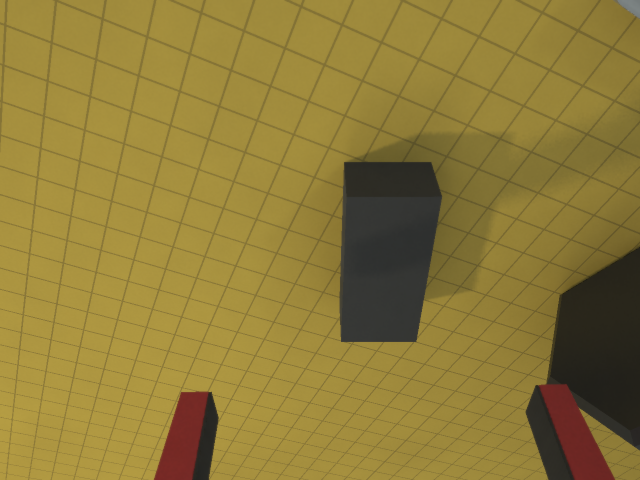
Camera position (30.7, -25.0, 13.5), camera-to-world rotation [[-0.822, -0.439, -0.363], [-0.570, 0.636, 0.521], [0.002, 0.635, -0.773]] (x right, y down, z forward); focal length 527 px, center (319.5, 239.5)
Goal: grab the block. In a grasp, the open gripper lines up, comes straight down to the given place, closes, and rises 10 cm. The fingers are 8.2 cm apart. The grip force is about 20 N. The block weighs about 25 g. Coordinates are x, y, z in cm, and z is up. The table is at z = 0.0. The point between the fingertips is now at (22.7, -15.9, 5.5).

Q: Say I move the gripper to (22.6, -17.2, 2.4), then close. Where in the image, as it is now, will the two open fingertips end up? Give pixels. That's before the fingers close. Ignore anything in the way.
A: (255, 294) and (534, 288)

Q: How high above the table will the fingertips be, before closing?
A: 2.4 cm

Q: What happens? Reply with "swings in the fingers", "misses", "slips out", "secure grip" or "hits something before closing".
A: misses
